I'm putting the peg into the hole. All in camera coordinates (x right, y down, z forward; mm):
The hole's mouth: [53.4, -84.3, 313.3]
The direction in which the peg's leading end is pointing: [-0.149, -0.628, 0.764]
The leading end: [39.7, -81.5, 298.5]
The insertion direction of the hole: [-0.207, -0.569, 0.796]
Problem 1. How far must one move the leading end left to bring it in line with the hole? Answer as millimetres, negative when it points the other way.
-16
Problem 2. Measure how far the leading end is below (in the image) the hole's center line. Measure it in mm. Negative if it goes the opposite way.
-6
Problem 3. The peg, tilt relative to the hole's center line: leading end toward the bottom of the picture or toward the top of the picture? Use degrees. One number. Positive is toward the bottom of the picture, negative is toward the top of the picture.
-4
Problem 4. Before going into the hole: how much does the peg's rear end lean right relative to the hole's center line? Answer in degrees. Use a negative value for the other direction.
-3
